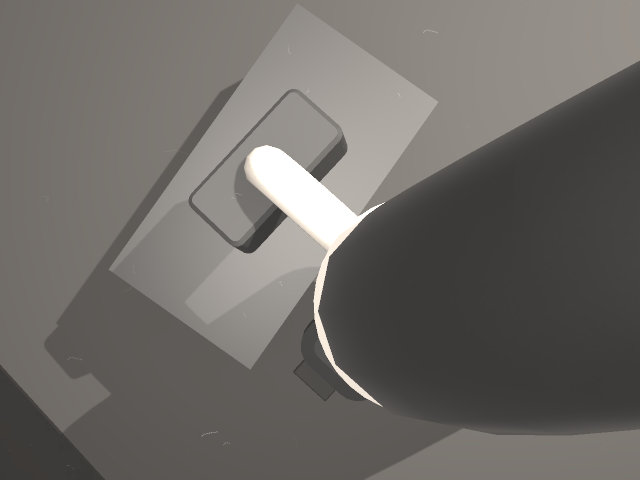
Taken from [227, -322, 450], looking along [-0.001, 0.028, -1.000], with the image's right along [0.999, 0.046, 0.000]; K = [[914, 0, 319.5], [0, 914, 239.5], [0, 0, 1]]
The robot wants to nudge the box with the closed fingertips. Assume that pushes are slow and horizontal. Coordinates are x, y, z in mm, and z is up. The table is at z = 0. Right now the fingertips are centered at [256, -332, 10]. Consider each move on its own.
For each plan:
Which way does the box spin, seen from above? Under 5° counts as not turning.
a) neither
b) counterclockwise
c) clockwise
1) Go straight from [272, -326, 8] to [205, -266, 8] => b
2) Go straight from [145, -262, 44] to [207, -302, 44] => b
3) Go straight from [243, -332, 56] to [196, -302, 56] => c
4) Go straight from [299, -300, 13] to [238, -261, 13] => b
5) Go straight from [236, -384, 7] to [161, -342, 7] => c
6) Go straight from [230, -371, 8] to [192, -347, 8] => c
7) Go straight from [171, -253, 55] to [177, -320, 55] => b
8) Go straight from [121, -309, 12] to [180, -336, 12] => b
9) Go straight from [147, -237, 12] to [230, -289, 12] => c
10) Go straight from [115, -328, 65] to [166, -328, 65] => b
